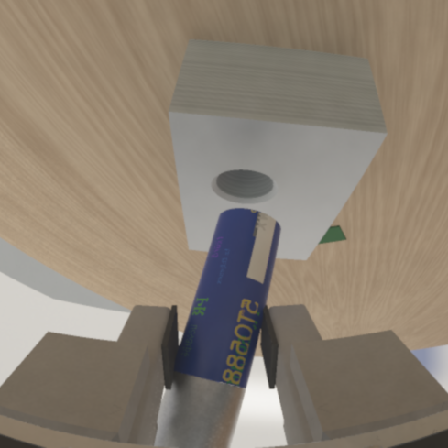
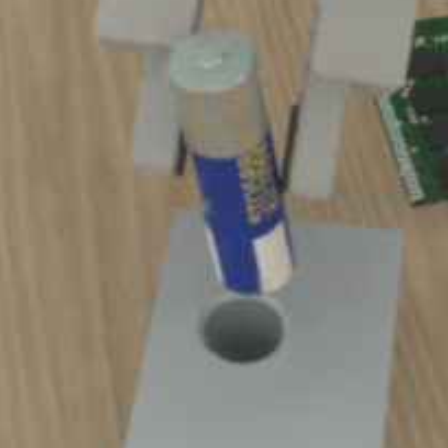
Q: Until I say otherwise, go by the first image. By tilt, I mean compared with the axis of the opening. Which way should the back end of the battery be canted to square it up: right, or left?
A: It should be canted right.
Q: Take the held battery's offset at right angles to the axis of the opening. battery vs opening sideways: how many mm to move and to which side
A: 3 mm, left
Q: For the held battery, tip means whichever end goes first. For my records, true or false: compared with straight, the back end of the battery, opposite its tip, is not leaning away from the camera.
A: True
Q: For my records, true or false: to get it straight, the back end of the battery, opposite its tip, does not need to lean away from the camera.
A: False
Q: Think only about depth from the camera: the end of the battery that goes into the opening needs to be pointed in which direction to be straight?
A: Toward the camera
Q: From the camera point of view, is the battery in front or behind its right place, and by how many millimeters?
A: In front, 6 mm
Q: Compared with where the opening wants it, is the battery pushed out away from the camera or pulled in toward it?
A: Pulled in
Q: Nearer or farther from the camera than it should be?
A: nearer
